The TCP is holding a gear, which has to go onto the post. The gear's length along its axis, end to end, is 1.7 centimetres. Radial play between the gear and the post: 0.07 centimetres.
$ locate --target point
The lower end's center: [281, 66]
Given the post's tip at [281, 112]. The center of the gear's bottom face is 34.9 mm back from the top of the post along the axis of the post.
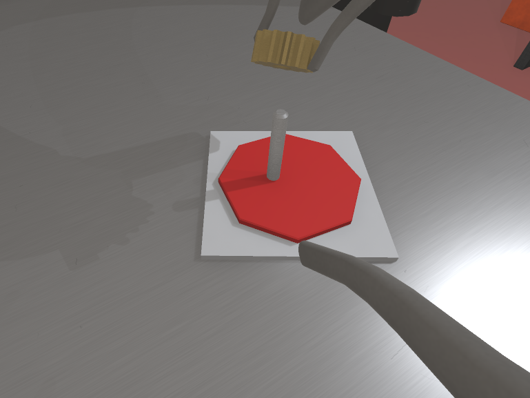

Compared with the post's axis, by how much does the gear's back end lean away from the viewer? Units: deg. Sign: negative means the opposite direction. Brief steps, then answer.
If it were straight, the gear would be seen about 61° from end-on
It's seen about 95° from end-on
Its back end leans 95 - 61 = 34° away from the viewer, so its lower end points toward the viewer
=> 34
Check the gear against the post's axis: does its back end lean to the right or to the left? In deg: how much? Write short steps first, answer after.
Lower end at [281, 66]
10 mm back along its center line: [285, 49]
If it were straight, that would be at [283, 51]
The difference has a component of 1.7 px to the right
At about 1.71 px/mm, that's 1.7 / 1.71 = 1.0 mm
Its back end leans asin(1.0 / 10) = 6° that way, so its lower end points to the left
=> right, 6°
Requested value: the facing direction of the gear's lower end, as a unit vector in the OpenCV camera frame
[-0.18, 0.95, 0.25]
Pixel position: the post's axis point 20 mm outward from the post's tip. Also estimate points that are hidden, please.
[284, 86]
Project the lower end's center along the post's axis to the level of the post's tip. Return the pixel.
[276, 114]
